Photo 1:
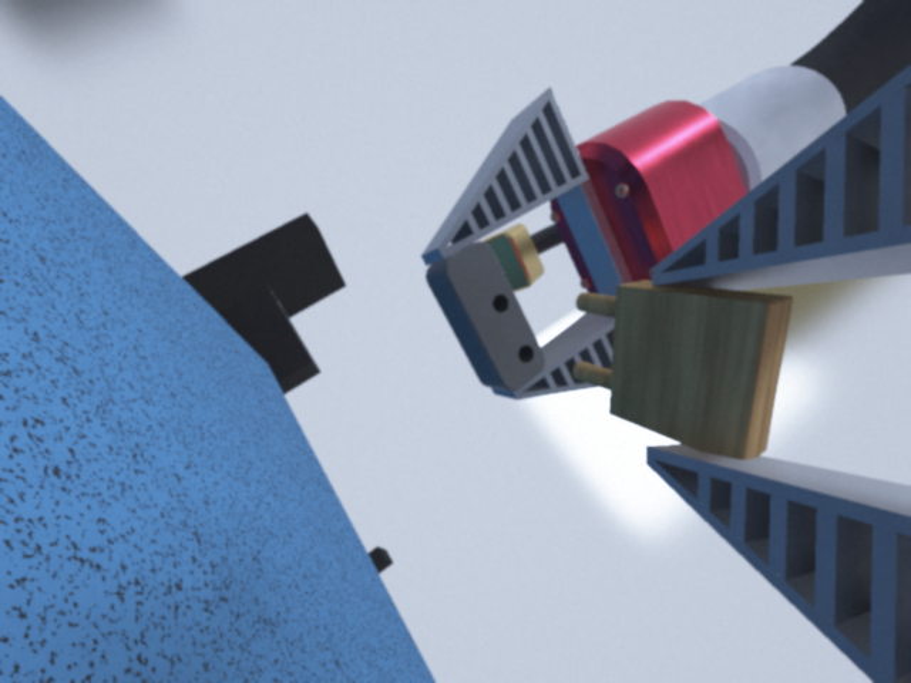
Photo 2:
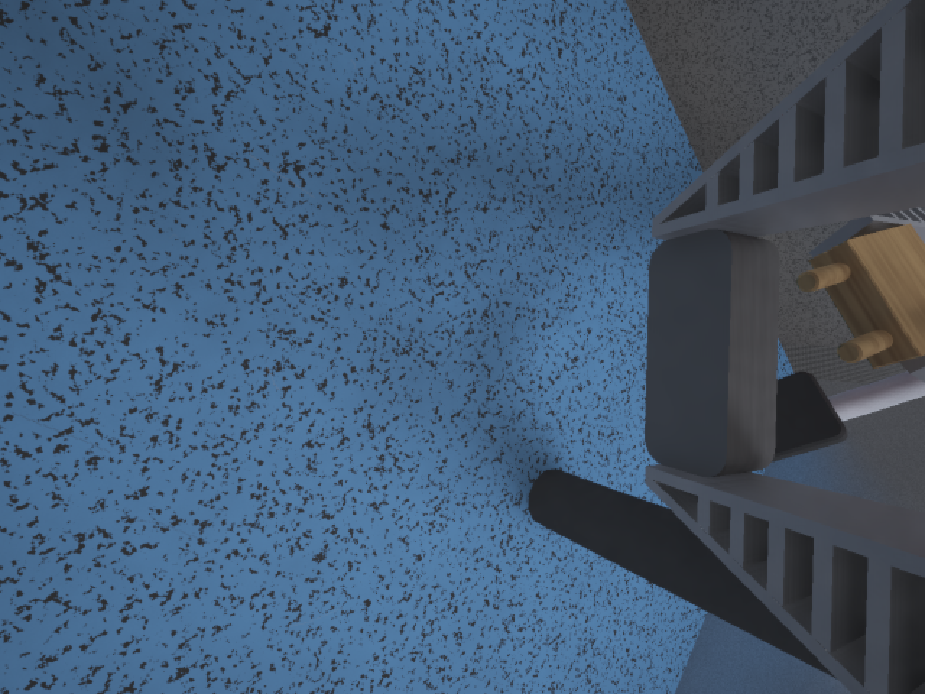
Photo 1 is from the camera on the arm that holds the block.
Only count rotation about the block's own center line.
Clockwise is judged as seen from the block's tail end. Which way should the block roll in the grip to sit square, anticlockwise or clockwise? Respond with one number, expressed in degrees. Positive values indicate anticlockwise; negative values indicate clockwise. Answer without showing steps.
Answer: -14
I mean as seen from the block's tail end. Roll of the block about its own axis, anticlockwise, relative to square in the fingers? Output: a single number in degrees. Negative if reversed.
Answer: 14
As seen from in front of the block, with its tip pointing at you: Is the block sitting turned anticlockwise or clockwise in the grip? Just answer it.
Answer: Clockwise
